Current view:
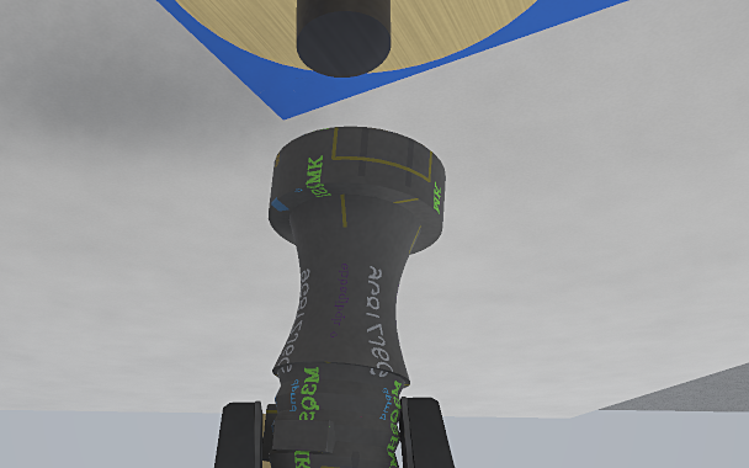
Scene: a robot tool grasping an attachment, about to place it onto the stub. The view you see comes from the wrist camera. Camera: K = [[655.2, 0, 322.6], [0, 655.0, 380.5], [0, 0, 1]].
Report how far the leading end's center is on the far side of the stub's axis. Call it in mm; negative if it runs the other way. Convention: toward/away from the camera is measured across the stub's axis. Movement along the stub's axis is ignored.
+1.6
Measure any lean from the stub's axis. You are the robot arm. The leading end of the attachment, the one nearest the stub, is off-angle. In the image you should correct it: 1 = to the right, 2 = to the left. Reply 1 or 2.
2
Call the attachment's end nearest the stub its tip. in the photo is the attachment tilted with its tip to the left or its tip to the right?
right
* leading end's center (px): [359, 175]
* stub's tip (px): [343, 46]
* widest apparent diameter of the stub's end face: 95 px
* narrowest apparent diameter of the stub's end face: 66 px
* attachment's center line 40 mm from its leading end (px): [336, 429]
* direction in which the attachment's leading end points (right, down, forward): [0.09, -0.98, 0.20]
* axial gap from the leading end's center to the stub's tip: 21.6 mm
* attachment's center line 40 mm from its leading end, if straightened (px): [362, 430]
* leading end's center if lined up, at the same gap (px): [344, 170]
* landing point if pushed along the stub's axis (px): [357, 53]
